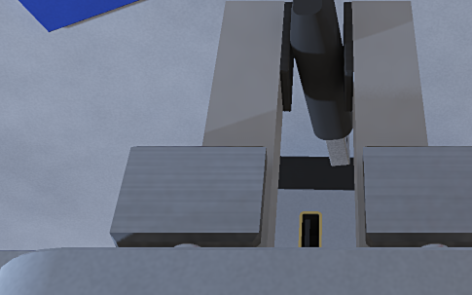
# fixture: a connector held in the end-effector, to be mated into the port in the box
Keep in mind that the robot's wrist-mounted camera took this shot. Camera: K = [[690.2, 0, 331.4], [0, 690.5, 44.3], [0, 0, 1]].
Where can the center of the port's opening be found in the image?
(310, 232)
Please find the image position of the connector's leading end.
(340, 145)
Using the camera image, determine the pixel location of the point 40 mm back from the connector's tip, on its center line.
(313, 25)
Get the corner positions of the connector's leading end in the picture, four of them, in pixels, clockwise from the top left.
(331, 127), (349, 125), (350, 165), (331, 166)
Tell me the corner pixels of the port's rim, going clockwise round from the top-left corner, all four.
(302, 213), (319, 213), (318, 252), (300, 252)
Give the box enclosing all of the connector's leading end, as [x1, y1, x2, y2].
[331, 125, 350, 166]
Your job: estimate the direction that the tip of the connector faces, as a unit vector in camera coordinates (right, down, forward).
[0.14, 0.71, 0.69]
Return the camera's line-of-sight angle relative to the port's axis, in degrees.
31°
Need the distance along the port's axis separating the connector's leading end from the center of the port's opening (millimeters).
42.5 mm
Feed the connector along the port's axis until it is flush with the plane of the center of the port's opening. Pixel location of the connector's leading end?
(334, 237)
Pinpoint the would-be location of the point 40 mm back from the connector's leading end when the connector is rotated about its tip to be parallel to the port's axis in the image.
(347, 23)
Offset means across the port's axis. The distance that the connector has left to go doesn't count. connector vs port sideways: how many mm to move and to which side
7.1 mm, left
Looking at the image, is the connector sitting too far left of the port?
No
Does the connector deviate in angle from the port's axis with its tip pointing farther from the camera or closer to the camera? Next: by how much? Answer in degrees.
farther, 1°
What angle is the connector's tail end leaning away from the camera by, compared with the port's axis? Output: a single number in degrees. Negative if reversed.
-1
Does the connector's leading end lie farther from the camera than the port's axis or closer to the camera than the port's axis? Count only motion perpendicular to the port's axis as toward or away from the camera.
closer
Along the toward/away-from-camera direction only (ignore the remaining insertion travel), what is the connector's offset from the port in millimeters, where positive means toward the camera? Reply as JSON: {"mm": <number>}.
{"mm": 1.4}
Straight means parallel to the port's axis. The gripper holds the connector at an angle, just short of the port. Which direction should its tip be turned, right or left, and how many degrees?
Left, 10 degrees
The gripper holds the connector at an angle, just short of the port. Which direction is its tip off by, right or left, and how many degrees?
Right, 10 degrees
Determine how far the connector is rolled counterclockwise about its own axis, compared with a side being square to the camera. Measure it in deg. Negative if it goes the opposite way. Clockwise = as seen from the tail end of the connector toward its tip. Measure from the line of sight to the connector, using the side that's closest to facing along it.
-9
